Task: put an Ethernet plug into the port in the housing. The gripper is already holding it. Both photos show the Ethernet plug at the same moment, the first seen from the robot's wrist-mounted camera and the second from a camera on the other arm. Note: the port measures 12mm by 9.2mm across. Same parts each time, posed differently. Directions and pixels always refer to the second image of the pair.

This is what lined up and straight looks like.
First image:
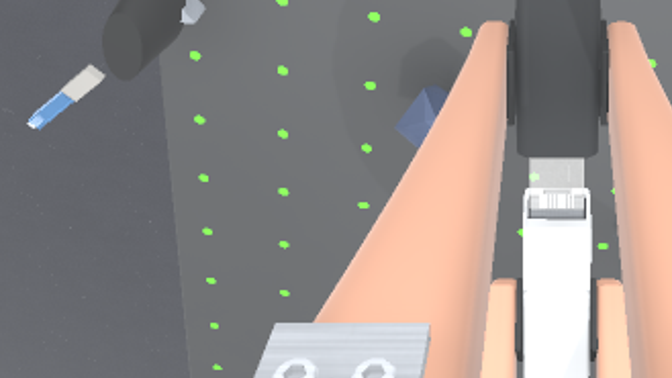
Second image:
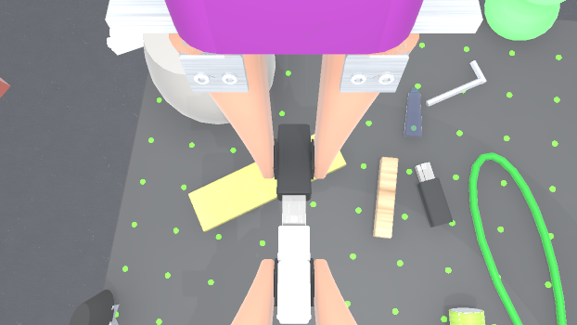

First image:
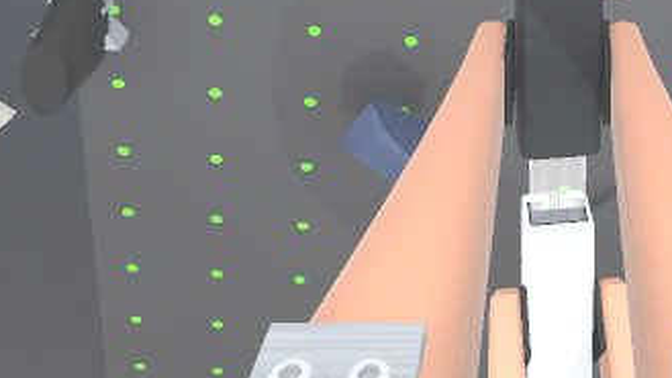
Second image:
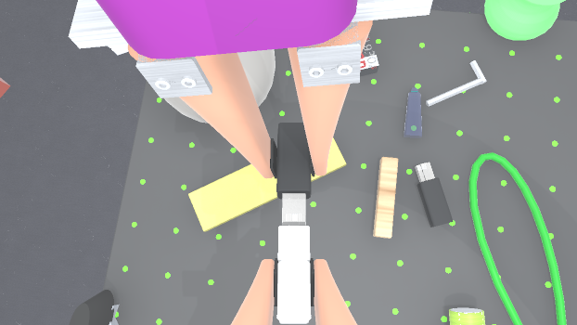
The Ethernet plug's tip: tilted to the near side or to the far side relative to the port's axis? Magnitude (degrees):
0°

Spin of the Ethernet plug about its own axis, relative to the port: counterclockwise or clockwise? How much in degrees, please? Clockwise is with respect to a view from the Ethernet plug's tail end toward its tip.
0°

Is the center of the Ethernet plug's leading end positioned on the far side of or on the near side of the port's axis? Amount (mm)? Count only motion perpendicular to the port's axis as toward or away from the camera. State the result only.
far side, 0.1 mm
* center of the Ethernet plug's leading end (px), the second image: [293, 223]
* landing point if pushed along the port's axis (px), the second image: [293, 229]

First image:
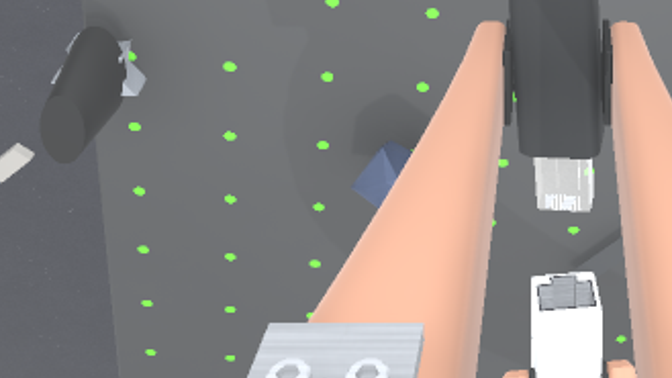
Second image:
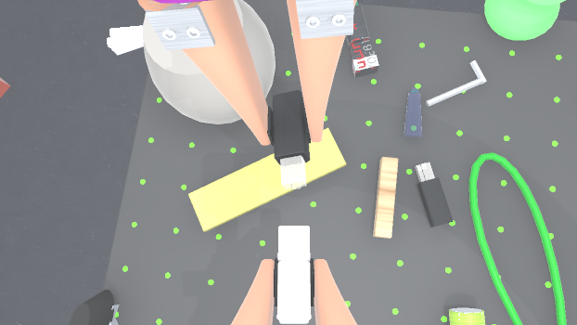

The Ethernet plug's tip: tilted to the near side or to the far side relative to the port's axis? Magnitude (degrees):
near side, 2°

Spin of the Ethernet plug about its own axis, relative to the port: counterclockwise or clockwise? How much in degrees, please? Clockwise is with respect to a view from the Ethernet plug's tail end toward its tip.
clockwise, 16°

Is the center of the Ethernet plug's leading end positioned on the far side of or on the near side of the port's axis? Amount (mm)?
far side, 1.5 mm
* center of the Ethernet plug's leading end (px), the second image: [294, 185]
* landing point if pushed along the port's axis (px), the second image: [294, 230]

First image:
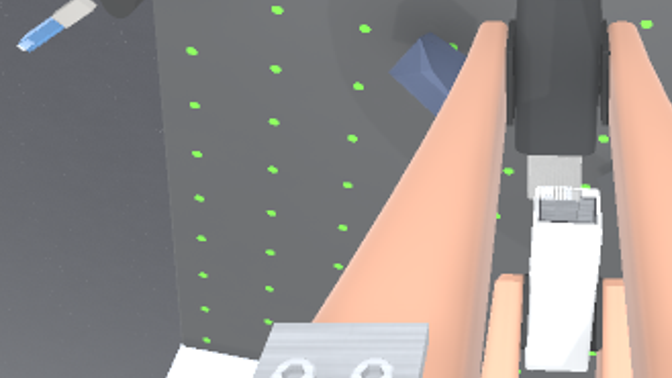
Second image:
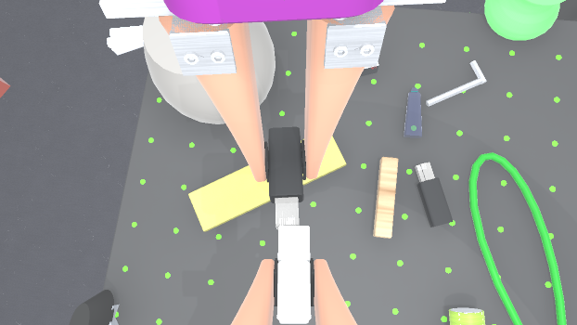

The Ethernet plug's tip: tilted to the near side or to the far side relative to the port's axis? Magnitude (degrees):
0°

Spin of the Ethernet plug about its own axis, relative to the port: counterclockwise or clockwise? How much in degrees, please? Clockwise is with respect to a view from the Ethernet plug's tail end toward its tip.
clockwise, 1°

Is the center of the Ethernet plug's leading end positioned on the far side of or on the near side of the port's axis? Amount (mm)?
far side, 3.6 mm
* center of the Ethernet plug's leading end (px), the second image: [287, 227]
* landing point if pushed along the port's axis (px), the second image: [287, 231]

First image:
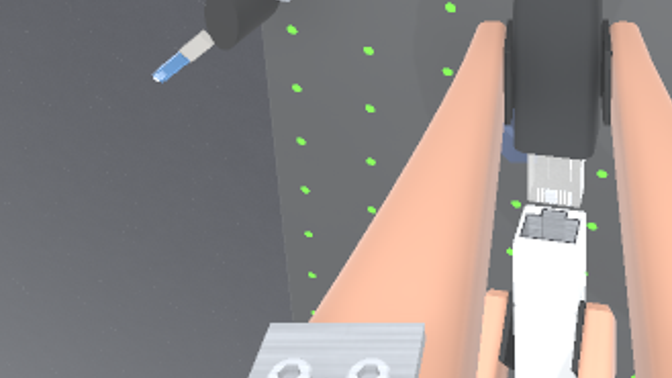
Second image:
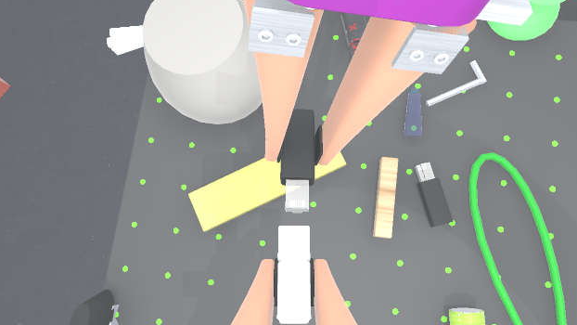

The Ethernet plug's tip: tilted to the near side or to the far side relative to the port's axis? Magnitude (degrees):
far side, 2°

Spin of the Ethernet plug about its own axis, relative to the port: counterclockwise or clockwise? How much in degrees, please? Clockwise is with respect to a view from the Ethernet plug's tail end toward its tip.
0°

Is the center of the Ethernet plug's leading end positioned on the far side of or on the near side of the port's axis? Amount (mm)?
near side, 0.7 mm
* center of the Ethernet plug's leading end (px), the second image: [297, 210]
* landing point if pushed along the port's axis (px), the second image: [297, 229]

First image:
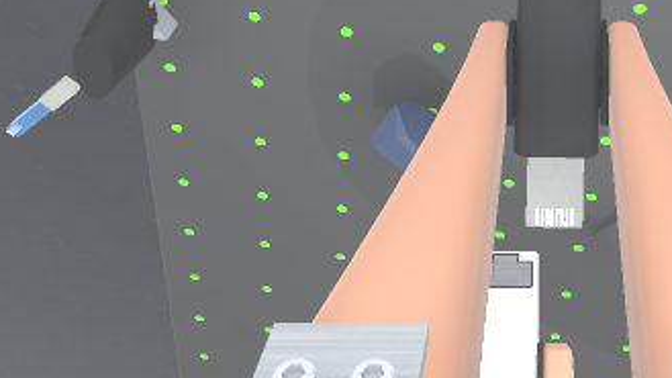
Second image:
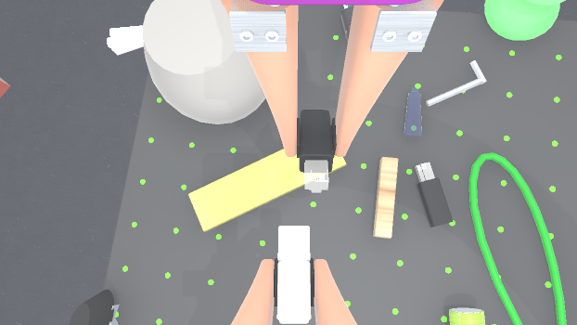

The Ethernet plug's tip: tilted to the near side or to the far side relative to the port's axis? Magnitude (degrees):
near side, 22°

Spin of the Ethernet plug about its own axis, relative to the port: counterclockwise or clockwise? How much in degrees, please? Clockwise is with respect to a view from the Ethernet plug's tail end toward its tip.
0°

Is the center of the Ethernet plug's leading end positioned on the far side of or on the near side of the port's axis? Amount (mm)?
near side, 6.7 mm
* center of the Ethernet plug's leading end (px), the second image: [316, 185]
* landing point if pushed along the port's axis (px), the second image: [317, 225]
